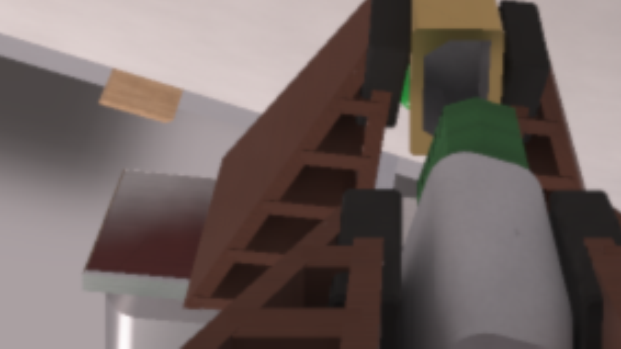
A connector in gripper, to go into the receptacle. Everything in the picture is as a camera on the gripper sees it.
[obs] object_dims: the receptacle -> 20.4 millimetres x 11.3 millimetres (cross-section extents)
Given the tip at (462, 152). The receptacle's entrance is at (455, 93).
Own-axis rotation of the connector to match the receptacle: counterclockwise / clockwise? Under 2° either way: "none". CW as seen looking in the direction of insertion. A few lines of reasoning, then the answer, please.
Across its tip, its midline runs from (430, 143) to (494, 161)
Matched to the receptacle, that would run from (428, 152) to (495, 152)
So it's rolled about 17° clockwise
=> Counterclockwise
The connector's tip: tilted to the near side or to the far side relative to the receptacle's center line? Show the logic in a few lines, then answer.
Tip at (462, 152)
30 mm back along its center line: (480, 322)
If it were straight, that would be at (479, 332)
The difference has a component of 10.0 px to the near side
At about 6.94 px/mm, that's 10.0 / 6.94 = 1.4 mm
Its rear end leans asin(1.4 / 30) = 3° that way, so its tip points to the far side
=> Far side
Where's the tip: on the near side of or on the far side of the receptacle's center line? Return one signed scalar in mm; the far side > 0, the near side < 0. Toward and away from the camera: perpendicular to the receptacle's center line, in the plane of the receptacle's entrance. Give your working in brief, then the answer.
Tip at (462, 152), receptacle at (455, 93)
Gap along the axis ≈ 11.3 mm
Pushed straight in, it lands at (457, 105)
Its miss has a component of 12.1 px to the far side
Scale that way ≈ 5.16 px/mm
Offset = 12.1 / 5.16 = 2.3 mm
=> 2.3
